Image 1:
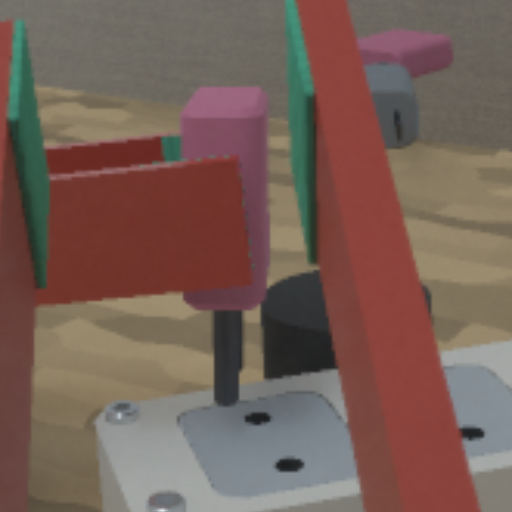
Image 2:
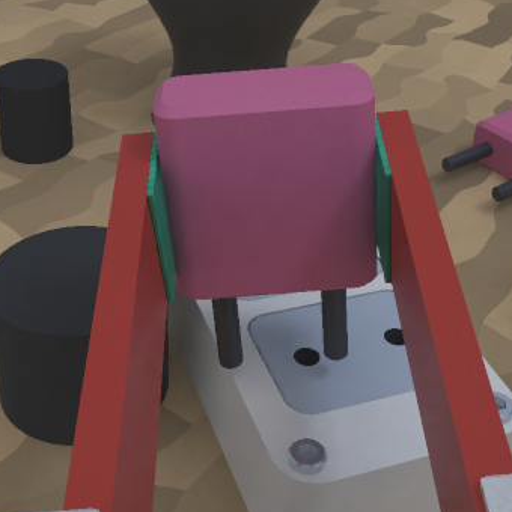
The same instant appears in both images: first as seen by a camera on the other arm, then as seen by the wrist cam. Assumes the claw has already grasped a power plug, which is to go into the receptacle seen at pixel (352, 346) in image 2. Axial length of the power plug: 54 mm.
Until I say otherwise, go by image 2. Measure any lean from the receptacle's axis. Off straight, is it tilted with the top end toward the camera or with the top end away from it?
Top away
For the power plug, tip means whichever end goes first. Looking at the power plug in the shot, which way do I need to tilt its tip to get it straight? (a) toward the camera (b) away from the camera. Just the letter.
b
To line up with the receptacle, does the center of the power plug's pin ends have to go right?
yes
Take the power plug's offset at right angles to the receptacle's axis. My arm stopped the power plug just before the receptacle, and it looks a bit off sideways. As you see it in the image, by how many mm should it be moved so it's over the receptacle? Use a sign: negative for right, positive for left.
-12 mm
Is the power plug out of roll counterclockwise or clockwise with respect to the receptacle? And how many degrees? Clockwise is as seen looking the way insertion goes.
clockwise, 18.3°
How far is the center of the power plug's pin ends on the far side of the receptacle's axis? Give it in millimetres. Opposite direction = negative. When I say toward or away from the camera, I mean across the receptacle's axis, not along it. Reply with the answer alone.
-10
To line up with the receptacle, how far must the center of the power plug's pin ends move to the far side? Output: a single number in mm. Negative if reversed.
+10
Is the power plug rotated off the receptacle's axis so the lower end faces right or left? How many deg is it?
right, 6.9°
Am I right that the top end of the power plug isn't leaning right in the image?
Yes
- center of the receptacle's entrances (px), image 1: (273,440)
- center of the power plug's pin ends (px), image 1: (229,386)
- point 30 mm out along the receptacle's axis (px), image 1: (263,280)
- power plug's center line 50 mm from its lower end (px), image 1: (226,118)
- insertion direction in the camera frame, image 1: [0.07, 0.96, 0.25]
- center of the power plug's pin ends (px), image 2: (283,358)
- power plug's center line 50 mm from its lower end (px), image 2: (264,107)
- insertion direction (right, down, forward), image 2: [-0.05, 0.84, 0.54]
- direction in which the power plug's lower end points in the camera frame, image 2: [0.07, 0.86, 0.50]
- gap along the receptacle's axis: 4 mm
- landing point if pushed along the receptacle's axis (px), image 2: (282,375)
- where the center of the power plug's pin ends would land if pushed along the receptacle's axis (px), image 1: (230,407)
